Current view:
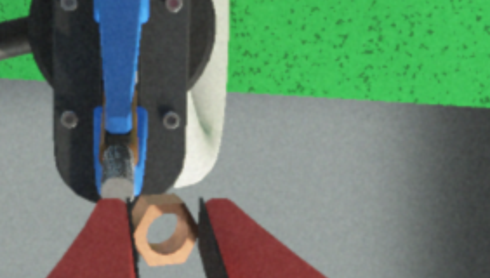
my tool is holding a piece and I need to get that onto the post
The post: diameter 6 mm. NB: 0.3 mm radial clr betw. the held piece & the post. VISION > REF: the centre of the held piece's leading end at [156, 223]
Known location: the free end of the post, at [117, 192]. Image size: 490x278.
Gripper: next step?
Tilt the piece's rear end 16° to the left and 4° away from the viewer, pivoting on its leading end. Move the piece 6.3 mm to the left and 0.5 mm toward the viewer. Then push it straight on.
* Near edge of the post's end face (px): [116, 176]
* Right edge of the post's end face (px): [134, 192]
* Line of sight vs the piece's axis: 27°
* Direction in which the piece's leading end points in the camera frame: [-0.24, -0.18, 0.96]

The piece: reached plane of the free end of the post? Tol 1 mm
No
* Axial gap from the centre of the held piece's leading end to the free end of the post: 11.6 mm
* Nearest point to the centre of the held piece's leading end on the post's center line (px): [116, 220]
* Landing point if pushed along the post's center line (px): [154, 194]
